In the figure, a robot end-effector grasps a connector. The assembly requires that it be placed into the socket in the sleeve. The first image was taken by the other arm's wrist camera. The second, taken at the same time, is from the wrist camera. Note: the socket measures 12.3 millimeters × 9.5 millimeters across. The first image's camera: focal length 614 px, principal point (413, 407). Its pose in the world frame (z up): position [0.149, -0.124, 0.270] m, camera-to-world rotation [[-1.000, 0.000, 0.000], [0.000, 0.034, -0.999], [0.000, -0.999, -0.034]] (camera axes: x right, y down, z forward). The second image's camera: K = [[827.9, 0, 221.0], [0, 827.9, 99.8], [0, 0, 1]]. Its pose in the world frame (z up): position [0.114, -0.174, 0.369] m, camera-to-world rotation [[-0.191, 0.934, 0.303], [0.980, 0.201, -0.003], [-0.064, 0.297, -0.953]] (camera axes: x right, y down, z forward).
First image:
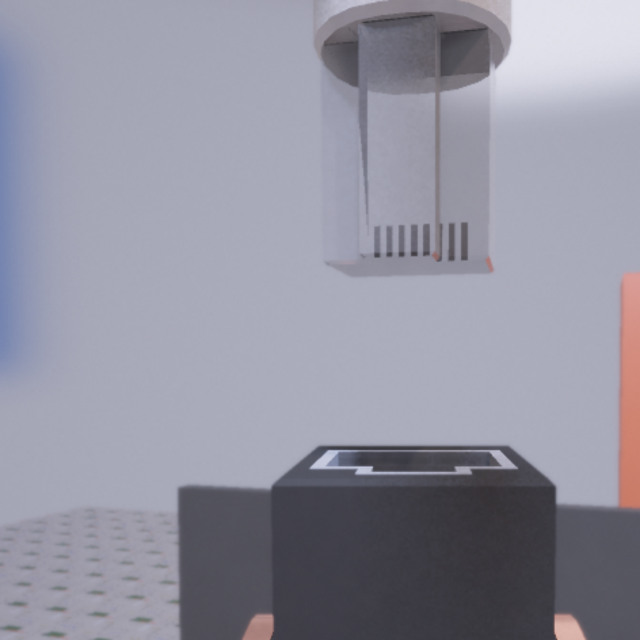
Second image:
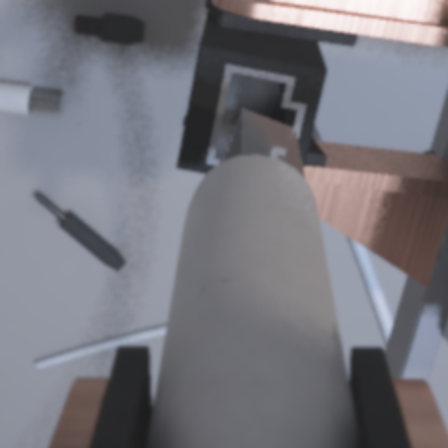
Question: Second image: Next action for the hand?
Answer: Roll the connector 10.6° counterclockwise, as seen from its back end. Then push it straight in.
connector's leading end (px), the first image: (412, 269)
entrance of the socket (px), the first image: (413, 459)
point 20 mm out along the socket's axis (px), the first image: (413, 187)
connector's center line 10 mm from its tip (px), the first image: (412, 129)
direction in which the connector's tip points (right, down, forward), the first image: [0.00, 1.00, 0.07]
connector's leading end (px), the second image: (250, 161)
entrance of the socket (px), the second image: (250, 121)
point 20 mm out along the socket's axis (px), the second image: (250, 181)
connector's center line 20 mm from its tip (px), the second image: (250, 242)
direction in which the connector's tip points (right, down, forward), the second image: [0.03, -0.30, 0.95]
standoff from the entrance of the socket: 1.41 cm
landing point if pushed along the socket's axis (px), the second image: (250, 122)
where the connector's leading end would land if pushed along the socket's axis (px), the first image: (412, 459)
